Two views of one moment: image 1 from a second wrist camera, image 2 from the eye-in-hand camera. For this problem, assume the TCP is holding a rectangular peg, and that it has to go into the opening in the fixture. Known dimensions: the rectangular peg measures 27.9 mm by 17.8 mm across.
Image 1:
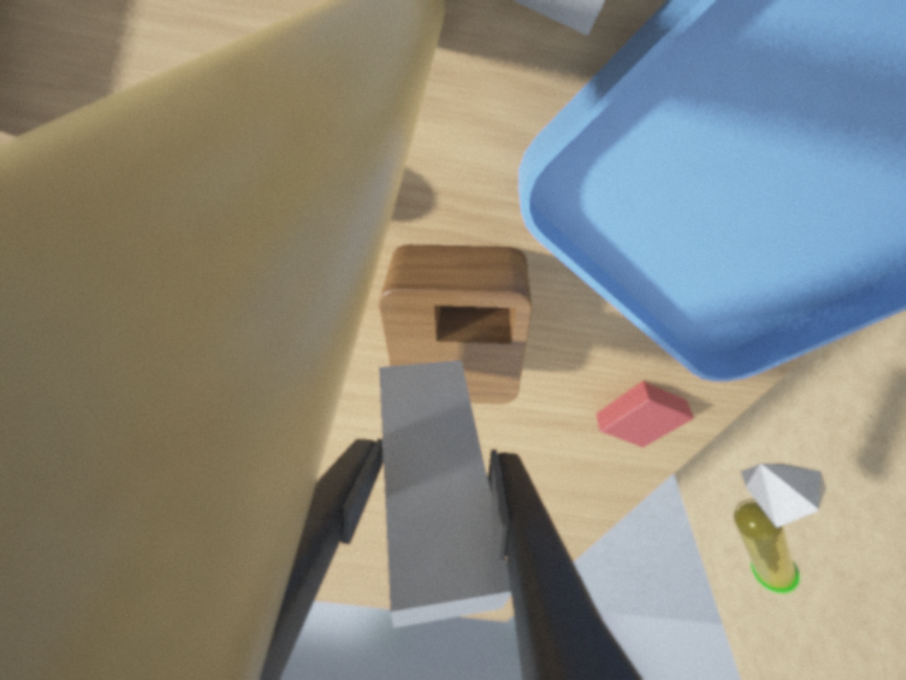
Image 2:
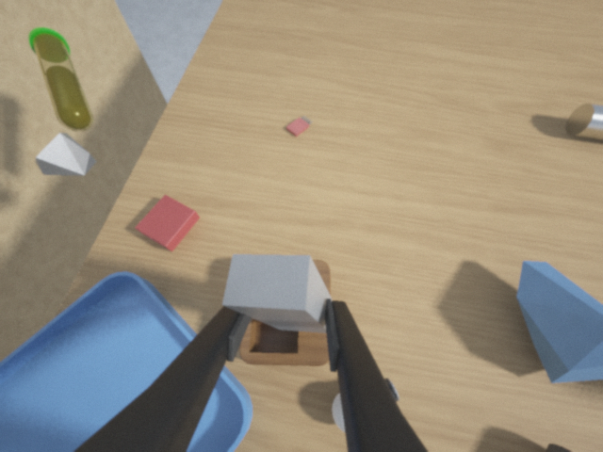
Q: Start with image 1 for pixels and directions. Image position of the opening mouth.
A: (474, 325)
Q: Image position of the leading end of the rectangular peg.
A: (420, 379)
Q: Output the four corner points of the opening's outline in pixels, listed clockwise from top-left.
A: (434, 305), (516, 307), (511, 344), (436, 341)
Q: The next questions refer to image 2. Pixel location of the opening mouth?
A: (274, 336)
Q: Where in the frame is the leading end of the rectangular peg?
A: (306, 314)
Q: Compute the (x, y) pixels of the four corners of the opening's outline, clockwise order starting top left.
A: (251, 319), (298, 320), (298, 353), (248, 352)
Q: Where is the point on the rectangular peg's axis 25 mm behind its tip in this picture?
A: (296, 305)
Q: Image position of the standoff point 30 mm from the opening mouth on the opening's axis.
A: (269, 332)
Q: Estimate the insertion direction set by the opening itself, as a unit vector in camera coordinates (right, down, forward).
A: [-0.01, 0.42, 0.91]
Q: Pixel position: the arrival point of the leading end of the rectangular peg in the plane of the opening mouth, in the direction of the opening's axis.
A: (305, 318)
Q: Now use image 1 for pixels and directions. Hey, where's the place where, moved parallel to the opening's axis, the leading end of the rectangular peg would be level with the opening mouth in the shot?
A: (426, 343)
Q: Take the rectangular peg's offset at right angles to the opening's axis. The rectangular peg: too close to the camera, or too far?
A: Too far
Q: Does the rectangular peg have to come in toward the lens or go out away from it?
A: in
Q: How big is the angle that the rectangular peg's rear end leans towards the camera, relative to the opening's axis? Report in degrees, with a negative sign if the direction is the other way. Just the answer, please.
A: 0
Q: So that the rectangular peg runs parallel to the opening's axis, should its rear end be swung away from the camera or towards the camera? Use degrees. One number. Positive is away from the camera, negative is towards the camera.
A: 0
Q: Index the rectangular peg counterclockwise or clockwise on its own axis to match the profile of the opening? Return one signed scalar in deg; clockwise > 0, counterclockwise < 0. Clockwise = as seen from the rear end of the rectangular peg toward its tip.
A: -4
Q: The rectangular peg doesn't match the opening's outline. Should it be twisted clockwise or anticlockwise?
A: anticlockwise
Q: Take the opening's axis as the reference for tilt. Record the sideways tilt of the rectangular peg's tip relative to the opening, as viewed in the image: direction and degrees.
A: Left, 13°
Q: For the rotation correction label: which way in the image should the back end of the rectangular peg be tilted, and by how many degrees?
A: Left, 13°
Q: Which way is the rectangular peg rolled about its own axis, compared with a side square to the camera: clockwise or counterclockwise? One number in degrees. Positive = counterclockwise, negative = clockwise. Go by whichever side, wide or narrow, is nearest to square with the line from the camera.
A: -5
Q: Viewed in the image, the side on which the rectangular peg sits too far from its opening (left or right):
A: Left
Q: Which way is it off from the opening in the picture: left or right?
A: Left
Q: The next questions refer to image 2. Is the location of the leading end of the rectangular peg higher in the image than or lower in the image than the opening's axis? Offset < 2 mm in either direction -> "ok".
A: higher
